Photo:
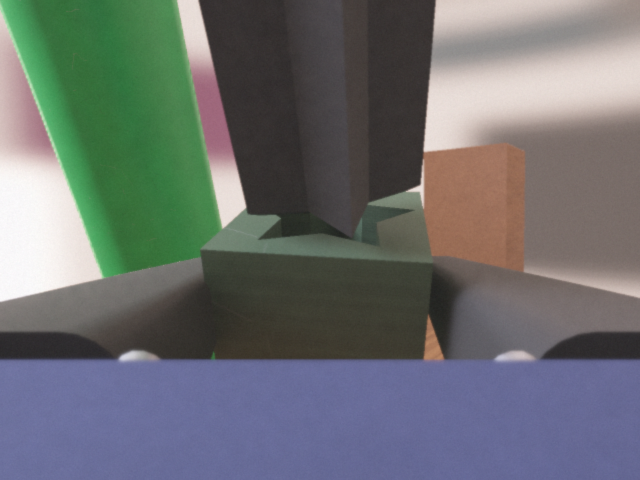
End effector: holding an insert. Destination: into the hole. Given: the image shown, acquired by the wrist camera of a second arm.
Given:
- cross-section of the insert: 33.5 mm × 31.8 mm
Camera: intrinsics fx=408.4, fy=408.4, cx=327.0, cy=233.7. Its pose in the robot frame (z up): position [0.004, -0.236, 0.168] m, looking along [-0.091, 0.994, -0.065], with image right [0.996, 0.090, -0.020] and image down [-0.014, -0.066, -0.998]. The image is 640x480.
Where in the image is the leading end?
(331, 190)
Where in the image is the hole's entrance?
(330, 215)
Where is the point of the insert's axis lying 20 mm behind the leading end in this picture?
(323, 90)
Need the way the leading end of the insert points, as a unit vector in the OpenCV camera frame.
[0.07, 0.79, 0.61]
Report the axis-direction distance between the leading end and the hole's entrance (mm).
7
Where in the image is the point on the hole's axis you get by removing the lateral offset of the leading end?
(330, 185)
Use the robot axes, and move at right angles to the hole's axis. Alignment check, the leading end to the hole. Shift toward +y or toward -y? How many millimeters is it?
3 mm +y
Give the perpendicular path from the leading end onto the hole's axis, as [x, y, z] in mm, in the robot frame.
[-0.5, 3.5, 1.1]
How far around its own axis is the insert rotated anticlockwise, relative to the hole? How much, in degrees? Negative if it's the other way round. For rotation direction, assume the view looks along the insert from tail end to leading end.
-16
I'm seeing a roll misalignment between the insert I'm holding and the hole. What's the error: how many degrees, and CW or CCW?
16° CW
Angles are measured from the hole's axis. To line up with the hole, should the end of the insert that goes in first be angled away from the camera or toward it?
toward
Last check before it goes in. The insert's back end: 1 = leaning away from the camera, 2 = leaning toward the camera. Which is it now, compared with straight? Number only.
2
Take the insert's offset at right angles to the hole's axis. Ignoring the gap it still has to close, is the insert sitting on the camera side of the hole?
Yes
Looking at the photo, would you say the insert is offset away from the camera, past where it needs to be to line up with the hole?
No
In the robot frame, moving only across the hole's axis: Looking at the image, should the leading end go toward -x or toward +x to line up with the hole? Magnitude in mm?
0 mm
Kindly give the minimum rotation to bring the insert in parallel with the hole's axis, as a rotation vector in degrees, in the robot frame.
[-16, 2, 1]
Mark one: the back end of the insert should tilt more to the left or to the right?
right
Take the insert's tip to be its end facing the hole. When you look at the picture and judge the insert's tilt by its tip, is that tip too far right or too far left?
The tip is too far right.
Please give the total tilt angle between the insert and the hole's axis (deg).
16
